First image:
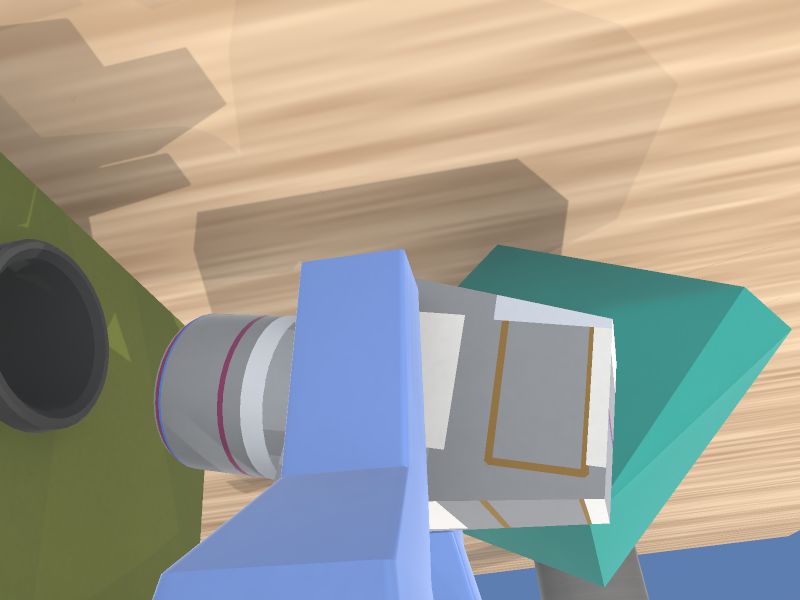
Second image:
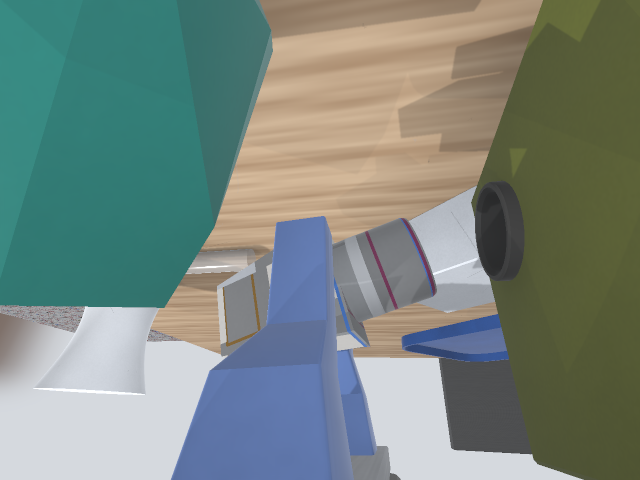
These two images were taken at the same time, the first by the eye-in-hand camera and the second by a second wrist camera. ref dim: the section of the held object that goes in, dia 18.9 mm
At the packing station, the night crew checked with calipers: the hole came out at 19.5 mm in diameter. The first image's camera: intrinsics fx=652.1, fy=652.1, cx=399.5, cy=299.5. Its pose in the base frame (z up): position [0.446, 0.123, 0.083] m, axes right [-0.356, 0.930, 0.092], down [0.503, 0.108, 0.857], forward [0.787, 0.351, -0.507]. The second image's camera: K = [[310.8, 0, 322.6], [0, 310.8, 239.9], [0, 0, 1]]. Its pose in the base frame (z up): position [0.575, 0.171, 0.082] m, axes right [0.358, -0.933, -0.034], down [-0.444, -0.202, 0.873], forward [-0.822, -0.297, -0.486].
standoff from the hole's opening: 17.7 mm
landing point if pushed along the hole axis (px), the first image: (74, 412)
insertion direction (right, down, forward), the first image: [-0.98, 0.18, 0.12]
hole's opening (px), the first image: (54, 332)
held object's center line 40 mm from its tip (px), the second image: (260, 314)
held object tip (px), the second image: (419, 255)
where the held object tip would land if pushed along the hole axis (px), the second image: (505, 250)

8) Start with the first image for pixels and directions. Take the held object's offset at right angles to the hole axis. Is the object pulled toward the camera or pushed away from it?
pushed

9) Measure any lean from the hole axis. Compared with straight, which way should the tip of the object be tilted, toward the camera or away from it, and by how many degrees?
Toward the camera, 14°

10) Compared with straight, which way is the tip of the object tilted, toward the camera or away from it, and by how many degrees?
Away from the camera, 14°
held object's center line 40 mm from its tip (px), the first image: (529, 415)
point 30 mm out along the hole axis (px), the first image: (281, 289)

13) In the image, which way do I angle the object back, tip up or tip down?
Tip down

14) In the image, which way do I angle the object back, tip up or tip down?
Tip down
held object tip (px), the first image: (205, 389)

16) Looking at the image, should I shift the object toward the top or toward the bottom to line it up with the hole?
Shift it toward the top of the image.

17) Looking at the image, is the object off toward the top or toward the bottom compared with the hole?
It's off toward the bottom of the image.
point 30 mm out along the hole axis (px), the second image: (365, 240)
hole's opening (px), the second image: (489, 231)
